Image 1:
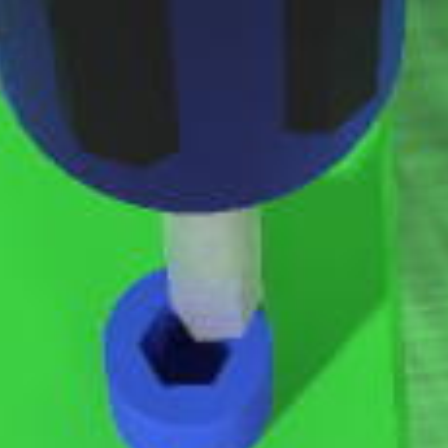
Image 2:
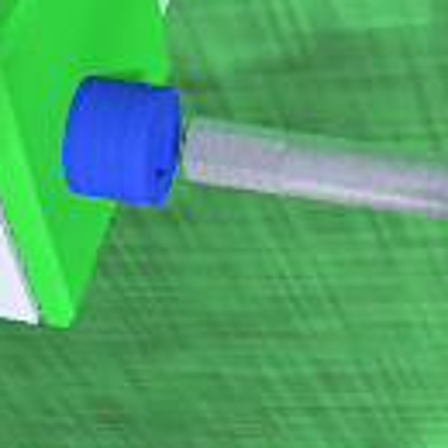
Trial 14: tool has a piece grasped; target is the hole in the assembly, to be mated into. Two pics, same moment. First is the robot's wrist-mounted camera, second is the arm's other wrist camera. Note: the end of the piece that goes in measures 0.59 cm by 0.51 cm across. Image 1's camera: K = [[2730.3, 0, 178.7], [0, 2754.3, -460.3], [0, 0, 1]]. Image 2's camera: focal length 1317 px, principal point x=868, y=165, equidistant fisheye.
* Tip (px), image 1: x=216, y=303
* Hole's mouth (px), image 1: x=187, y=343
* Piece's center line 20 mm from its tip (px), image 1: x=207, y=160
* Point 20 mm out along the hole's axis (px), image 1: x=175, y=202
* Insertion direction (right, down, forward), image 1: [0.04, 0.64, 0.77]
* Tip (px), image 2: x=188, y=147
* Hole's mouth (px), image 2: x=163, y=146
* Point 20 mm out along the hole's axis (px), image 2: x=371, y=177
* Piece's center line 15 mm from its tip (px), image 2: x=340, y=170
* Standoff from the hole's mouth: 1.6 mm
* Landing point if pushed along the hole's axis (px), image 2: x=172, y=145
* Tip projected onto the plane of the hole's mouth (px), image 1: x=217, y=313
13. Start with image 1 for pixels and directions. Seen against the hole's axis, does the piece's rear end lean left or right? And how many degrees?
0 degrees
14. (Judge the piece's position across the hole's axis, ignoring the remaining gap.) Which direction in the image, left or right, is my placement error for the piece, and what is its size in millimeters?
Right, 2.1 mm
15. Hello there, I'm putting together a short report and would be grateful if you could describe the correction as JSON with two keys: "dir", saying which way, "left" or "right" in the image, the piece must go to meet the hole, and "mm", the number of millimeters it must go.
{"dir": "left", "mm": 2.1}
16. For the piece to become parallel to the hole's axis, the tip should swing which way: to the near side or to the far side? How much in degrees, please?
0 degrees
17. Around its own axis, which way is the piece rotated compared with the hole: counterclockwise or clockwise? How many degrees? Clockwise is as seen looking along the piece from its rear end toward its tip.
2 degrees counterclockwise
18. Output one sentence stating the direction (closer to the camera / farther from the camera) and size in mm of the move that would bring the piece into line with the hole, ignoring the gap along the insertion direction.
Move it 1.8 mm closer to the camera.
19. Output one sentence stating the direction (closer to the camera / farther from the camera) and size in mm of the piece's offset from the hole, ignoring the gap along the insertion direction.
The piece is 1.8 mm farther from the camera.
